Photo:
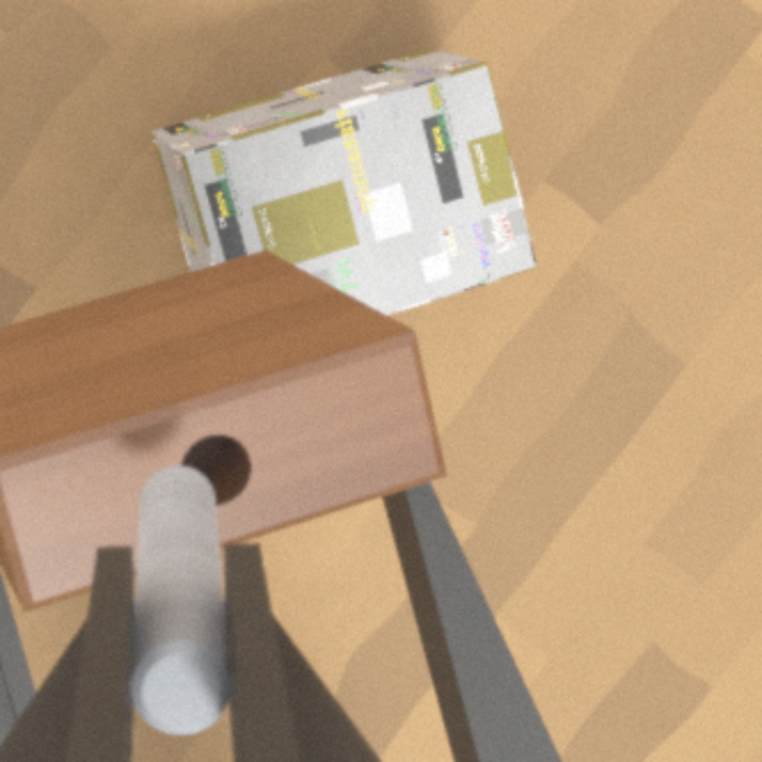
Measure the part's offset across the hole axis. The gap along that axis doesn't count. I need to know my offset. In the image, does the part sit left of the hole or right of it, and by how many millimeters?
Left of it, 6 mm
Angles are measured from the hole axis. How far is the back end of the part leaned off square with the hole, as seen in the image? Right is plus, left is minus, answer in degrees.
-13.2°
